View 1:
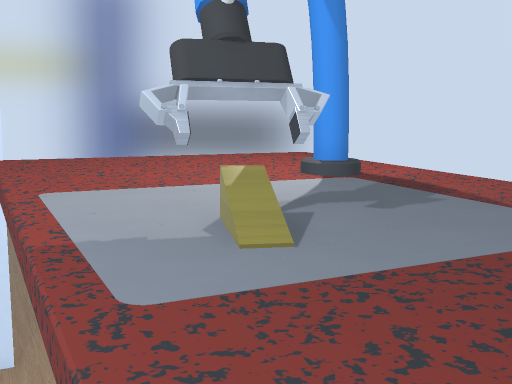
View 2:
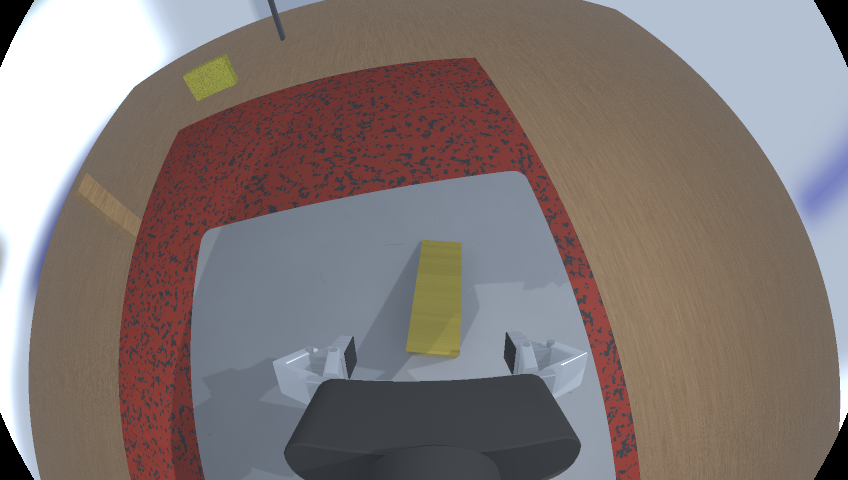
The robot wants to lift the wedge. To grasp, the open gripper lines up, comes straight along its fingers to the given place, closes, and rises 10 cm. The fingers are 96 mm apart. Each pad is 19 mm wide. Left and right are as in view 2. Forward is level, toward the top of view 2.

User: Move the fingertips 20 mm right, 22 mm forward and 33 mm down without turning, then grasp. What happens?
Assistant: It's held firmly, and lifts cleanly.

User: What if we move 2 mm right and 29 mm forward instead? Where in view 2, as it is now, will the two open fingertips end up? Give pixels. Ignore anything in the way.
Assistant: (360, 306) and (504, 302)

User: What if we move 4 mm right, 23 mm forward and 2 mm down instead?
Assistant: (364, 316) and (507, 311)

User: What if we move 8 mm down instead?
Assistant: (358, 350) and (501, 346)

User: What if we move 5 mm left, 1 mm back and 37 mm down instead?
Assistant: (360, 354) and (486, 352)
